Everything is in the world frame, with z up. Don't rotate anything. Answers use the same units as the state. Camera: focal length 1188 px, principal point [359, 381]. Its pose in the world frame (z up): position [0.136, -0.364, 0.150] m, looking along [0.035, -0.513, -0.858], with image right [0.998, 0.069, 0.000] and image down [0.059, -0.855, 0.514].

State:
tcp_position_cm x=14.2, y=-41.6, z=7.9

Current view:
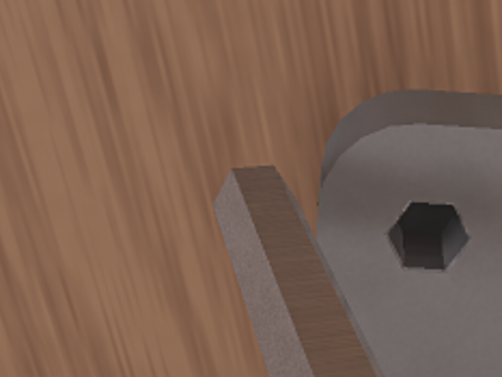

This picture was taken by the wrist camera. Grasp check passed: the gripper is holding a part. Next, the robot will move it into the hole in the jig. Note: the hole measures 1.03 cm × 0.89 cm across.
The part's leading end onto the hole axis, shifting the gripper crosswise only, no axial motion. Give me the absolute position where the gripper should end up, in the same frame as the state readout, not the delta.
x=16.3, y=-42.2, z=7.9
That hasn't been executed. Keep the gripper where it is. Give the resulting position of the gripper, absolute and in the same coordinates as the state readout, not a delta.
x=14.2, y=-41.6, z=7.9
